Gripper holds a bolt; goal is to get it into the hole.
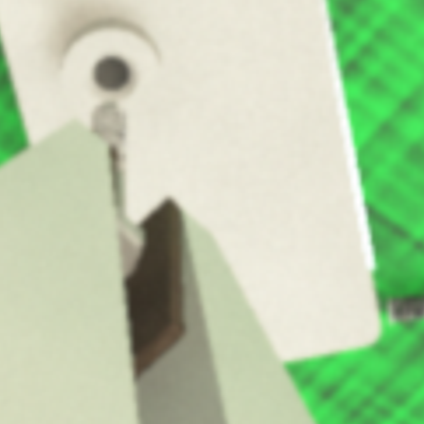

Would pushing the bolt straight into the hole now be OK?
Yes. It's lined up and straight, so slide it straight in.
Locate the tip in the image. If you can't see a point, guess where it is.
x=109, y=117
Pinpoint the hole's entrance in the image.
x=111, y=76
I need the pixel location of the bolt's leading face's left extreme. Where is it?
x=90, y=116
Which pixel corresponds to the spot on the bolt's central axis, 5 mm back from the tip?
x=108, y=135
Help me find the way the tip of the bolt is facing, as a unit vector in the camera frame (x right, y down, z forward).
[-0.04, -0.39, 0.92]
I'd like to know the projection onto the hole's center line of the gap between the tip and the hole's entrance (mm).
12 mm
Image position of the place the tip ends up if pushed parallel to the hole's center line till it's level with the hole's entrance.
x=110, y=77
